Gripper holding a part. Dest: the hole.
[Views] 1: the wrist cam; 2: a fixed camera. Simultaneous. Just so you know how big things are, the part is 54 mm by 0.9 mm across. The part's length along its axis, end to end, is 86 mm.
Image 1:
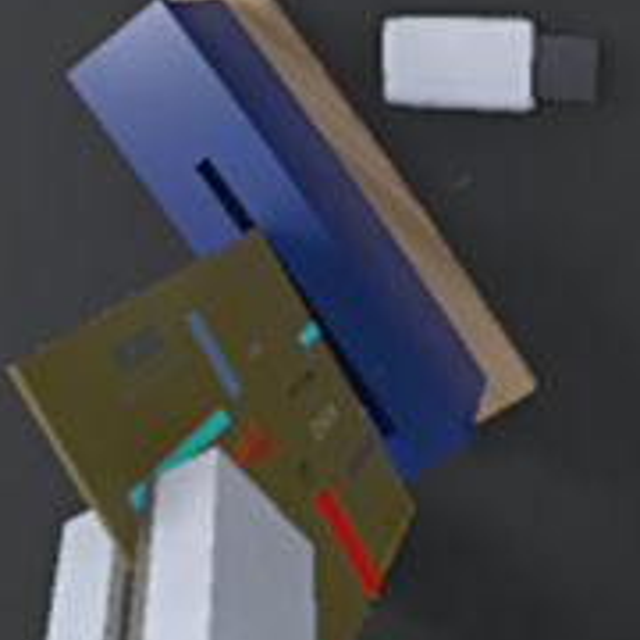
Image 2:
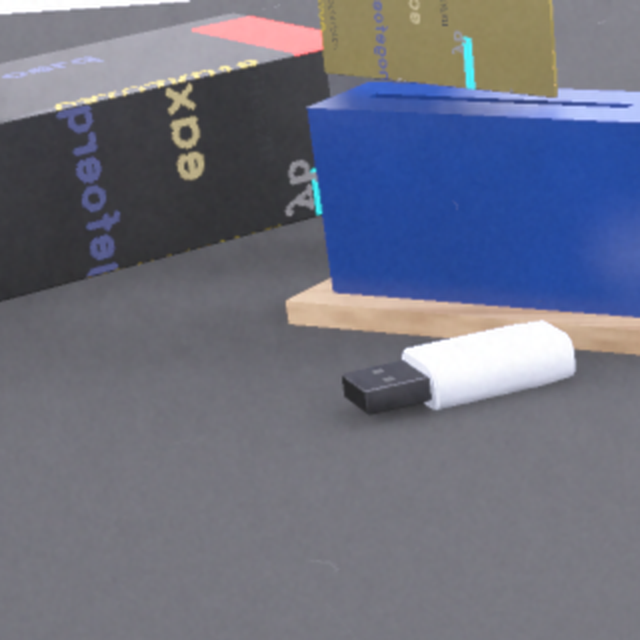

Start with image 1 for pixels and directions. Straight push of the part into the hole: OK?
No. Twist the part 5 deg counterclockwise, as seen from its back end. Shift the part 7.4 mm left and 10.8 mm up in the image. Then push it straight in.
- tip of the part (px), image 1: x=337, y=370
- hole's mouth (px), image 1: x=298, y=299
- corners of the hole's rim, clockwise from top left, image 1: x=193, y=166, x=207, y=156, x=400, y=432, x=385, y=441
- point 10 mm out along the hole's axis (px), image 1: x=284, y=314
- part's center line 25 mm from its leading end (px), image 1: x=298, y=415
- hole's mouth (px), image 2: x=497, y=100
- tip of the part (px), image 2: x=438, y=85
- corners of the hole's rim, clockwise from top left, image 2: x=366, y=97, x=375, y=93, x=634, y=104, x=626, y=108
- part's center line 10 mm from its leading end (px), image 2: x=434, y=31
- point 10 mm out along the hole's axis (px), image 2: x=491, y=46
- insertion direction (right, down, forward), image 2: [0.08, 0.90, 0.43]
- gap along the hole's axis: 2.2 mm
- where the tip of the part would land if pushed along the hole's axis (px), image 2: x=440, y=97
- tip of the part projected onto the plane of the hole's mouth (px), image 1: x=339, y=366
